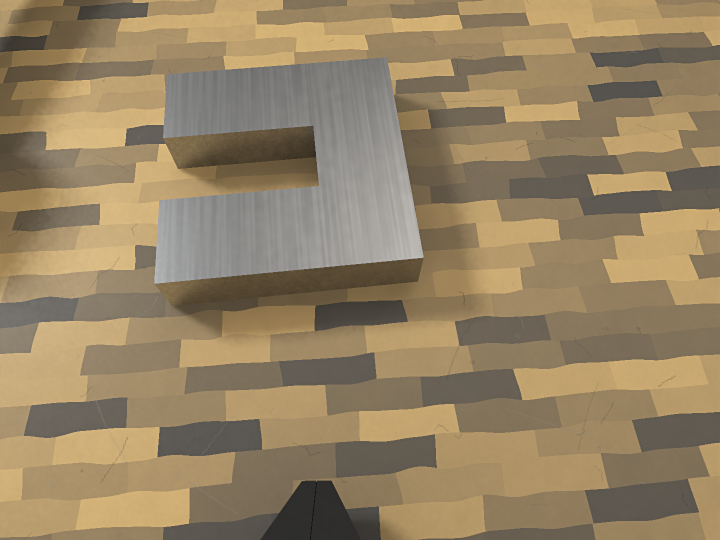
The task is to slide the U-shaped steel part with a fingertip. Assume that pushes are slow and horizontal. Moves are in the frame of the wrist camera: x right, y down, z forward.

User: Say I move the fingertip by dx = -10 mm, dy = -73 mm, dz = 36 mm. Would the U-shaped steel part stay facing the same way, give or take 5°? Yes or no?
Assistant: Yes

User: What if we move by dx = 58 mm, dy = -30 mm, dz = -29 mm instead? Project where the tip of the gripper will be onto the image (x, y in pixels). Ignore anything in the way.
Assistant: (588, 411)

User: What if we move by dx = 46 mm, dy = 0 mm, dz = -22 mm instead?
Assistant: (520, 539)

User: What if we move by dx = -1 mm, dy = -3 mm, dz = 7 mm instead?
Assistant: (317, 475)
